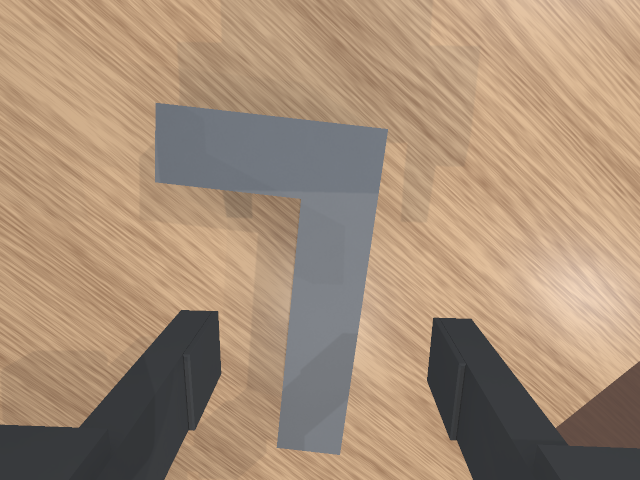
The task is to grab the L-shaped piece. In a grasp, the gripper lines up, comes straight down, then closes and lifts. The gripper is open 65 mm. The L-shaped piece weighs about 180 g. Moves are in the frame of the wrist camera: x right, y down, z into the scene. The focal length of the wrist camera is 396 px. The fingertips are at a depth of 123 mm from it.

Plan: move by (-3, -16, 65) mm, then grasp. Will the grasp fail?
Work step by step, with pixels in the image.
Open fingertips: (247, 273) and (384, 277)
Their height above the table: 6 mm
Way in: clear.
The fingers overlap it by 28 mm from their tips.
Width at the pads: 30 mm
Once gripped, the pads press on it head-on.
Weight: about 180 g
Center of mass: (303, 253), 17 mm horizontally from the middle of where it's gripped
The pads can hold that.
Answer: No

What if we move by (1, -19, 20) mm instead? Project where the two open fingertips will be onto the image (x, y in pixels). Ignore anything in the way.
(235, 276) and (416, 281)

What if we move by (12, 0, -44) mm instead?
(222, 399) and (549, 411)

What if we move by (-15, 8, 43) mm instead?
(211, 334) and (366, 339)
